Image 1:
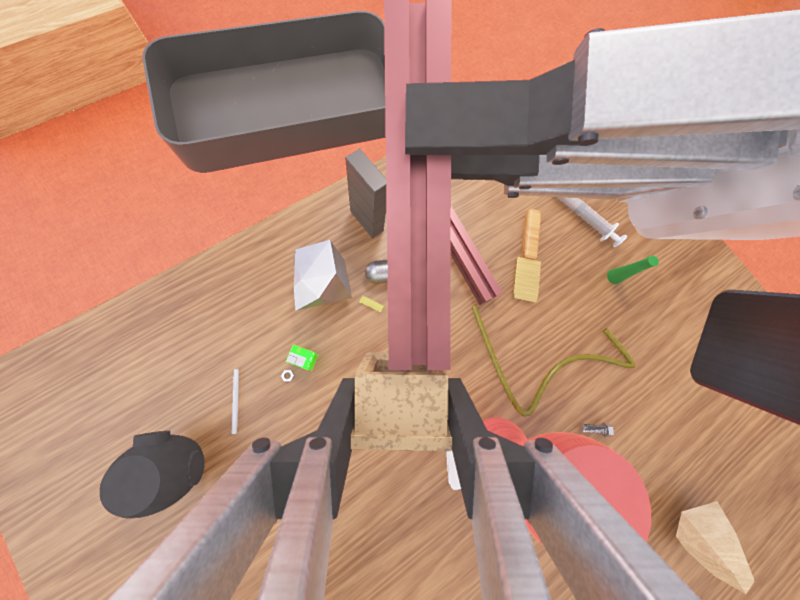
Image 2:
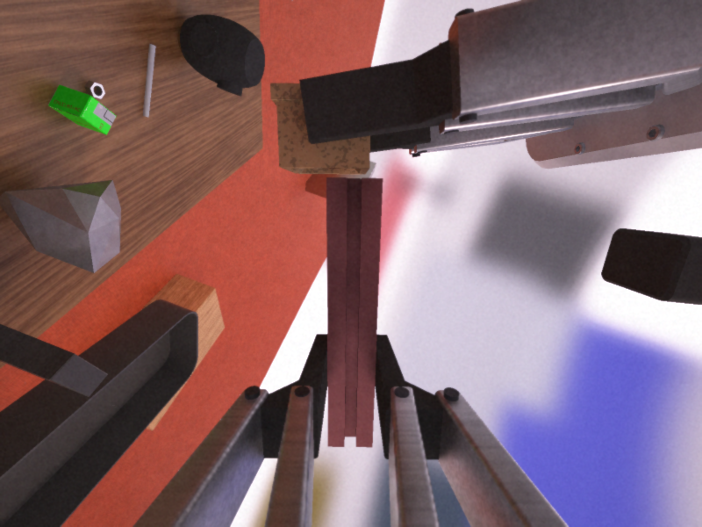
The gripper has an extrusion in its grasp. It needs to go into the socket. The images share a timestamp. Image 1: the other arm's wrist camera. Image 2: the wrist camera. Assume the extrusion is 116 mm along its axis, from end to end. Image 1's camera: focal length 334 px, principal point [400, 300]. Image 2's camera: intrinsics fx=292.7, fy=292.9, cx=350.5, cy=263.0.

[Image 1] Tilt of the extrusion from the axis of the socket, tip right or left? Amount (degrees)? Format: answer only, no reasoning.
Right, 1°
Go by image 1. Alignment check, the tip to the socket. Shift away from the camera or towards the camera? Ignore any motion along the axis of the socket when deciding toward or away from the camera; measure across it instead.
Away
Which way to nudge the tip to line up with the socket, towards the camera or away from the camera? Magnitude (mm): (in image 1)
Away, 10.6 mm
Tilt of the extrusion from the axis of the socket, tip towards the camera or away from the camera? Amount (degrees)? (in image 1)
0°
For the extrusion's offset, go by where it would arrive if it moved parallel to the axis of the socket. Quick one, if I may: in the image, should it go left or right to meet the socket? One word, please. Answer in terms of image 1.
left
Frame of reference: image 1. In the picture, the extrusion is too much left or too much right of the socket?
Too much right
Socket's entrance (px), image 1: [402, 362]
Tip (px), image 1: [418, 361]
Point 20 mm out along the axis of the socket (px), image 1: [402, 311]
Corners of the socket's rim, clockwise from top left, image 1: [377, 355], [428, 355], [432, 370], [371, 370]
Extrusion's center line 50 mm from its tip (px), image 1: [417, 218]
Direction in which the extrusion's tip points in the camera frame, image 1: [0.01, 1.00, 0.08]
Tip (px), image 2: [354, 178]
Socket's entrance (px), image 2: [328, 171]
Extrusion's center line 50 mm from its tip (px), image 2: [352, 300]
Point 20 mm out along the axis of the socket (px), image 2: [328, 221]
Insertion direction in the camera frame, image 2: [0.01, -0.97, -0.23]
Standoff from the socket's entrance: 3.2 mm
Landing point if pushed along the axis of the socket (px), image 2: [354, 170]
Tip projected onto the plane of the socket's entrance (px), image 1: [418, 370]
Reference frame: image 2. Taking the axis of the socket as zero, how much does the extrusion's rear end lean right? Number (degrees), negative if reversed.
0
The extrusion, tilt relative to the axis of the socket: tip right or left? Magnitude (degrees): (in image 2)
0°
